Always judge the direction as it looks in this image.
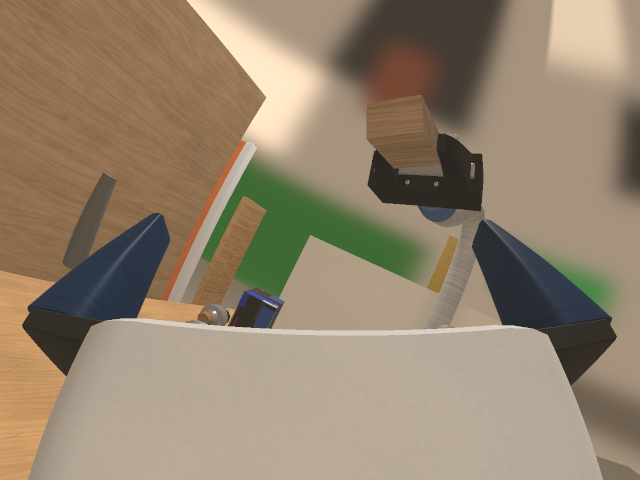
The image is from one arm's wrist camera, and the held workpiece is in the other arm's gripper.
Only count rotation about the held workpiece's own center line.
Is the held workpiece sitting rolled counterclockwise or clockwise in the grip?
counterclockwise
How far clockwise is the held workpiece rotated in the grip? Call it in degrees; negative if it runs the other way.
-7
